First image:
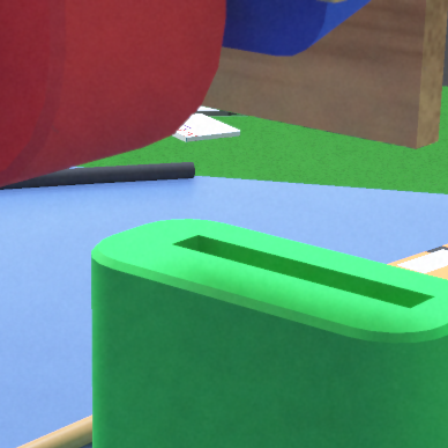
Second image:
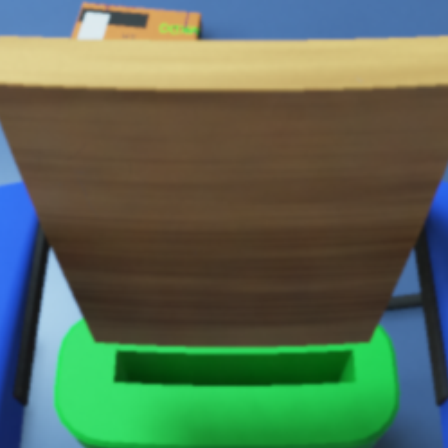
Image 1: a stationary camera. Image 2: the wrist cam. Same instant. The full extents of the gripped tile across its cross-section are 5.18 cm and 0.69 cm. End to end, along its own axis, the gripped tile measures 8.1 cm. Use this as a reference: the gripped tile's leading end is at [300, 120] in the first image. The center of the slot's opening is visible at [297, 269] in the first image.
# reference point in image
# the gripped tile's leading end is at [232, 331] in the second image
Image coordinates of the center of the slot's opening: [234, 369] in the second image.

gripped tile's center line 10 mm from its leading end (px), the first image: [302, 63]
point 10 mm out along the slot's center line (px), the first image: [299, 216]
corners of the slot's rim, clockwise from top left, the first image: [170, 244], [198, 234], [435, 296], [410, 308]
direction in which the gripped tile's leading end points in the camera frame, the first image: [-0.02, 0.93, 0.36]
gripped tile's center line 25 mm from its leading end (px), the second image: [232, 281]
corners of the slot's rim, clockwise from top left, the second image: [115, 349], [353, 349], [356, 382], [113, 382]
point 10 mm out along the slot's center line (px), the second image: [234, 356]
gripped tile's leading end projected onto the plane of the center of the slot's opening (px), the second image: [232, 370]
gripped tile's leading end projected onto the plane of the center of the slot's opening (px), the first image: [294, 269]

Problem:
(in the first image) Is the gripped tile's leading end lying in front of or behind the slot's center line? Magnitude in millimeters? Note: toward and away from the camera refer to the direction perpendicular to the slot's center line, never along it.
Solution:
behind, 0.1 mm

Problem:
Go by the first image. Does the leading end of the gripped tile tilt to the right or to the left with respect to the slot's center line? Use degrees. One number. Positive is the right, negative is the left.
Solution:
0

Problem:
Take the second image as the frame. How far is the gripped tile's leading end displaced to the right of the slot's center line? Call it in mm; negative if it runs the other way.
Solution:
-0.5

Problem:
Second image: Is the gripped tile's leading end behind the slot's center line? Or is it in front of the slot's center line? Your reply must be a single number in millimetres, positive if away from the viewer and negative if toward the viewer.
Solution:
-0.3
